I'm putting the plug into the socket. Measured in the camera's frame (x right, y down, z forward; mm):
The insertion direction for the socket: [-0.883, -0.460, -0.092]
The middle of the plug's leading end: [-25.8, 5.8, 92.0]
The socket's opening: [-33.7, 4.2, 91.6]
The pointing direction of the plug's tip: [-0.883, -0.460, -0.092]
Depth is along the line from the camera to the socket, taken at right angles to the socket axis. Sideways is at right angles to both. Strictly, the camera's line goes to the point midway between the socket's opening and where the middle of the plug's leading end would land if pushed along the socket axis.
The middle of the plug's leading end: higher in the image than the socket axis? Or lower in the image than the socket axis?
Higher
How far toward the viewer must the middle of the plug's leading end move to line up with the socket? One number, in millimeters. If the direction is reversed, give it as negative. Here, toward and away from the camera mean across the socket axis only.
-0.7
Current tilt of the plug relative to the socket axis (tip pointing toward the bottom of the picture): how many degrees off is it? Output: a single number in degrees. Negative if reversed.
0
